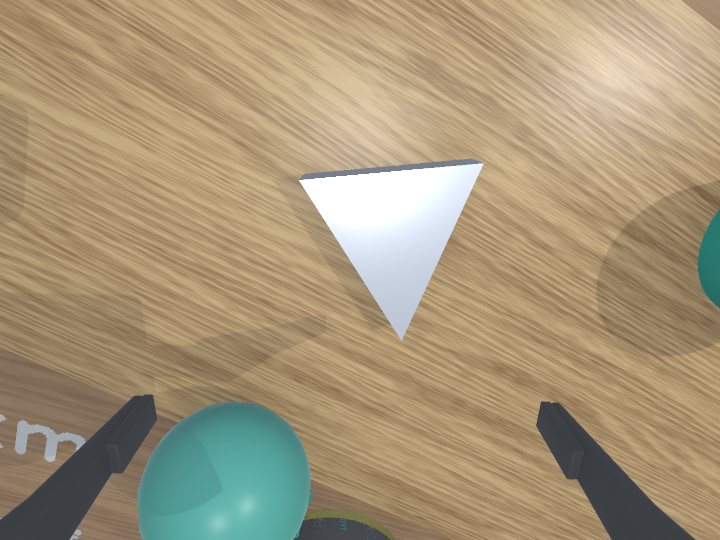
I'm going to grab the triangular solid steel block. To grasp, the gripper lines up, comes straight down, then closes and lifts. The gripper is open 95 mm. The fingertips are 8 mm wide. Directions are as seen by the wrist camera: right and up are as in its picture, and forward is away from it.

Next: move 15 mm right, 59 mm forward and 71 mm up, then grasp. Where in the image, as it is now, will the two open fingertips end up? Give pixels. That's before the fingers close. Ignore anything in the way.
[268, 173] and [513, 180]

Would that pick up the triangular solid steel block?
Yes
